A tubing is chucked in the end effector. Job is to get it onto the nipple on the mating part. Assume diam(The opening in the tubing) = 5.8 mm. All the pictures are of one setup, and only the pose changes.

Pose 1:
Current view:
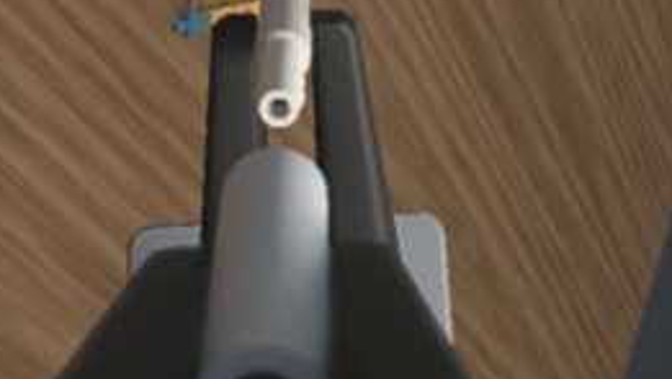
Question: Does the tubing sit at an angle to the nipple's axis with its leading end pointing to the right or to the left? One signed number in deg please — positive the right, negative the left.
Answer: 0

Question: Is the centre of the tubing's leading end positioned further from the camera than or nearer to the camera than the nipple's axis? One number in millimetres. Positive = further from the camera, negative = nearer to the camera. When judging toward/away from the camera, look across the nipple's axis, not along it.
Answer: 0.1

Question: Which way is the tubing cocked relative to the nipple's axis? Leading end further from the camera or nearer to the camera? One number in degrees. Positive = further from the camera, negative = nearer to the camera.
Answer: 0

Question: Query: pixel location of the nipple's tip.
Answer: (279, 108)

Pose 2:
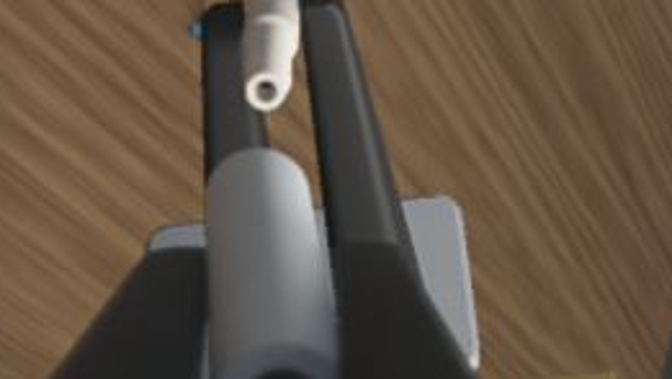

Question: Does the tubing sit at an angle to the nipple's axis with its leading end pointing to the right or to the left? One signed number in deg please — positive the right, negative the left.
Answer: -4

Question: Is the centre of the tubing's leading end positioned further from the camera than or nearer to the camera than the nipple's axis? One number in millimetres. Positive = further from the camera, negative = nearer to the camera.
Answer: 2.2

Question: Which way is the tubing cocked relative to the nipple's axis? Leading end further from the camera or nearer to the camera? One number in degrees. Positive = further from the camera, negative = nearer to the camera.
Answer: 1

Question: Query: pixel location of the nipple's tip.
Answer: (265, 91)
